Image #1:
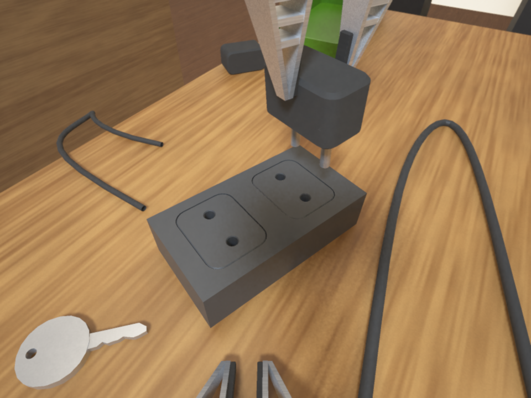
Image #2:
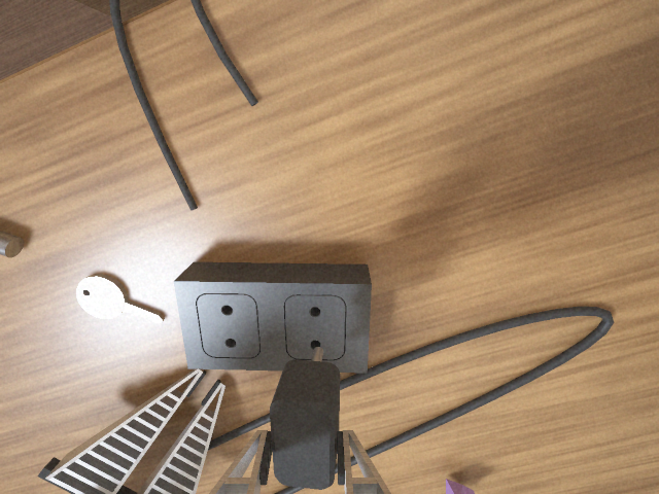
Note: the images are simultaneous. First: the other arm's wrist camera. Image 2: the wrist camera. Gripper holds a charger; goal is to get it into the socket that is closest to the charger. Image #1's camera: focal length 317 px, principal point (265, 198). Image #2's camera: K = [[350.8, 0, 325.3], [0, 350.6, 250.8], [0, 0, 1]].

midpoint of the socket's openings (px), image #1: (292, 186)
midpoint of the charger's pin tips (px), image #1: (309, 154)
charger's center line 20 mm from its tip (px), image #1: (311, 117)
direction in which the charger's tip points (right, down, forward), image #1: [0.06, 0.65, 0.75]
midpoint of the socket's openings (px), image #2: (315, 328)
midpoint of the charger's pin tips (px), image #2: (319, 368)
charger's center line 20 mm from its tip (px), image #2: (312, 402)
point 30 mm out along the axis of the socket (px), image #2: (310, 369)
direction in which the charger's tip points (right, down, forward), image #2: [0.12, -0.34, 0.93]
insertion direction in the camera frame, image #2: [0.04, -0.35, 0.94]
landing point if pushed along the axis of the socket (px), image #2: (321, 338)
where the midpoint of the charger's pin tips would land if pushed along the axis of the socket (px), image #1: (304, 190)
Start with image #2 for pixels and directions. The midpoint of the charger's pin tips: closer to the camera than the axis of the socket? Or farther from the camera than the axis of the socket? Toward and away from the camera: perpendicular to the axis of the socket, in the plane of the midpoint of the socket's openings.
farther
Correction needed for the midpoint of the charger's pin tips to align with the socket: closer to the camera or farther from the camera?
closer
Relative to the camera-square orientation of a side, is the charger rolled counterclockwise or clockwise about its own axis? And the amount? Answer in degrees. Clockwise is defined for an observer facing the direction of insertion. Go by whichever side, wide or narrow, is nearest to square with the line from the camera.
10° counterclockwise
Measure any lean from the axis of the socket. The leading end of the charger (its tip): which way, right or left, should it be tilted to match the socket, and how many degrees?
Left, 5°
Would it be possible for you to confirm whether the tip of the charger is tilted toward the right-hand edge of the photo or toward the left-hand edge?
It is tilted toward the right-hand edge.
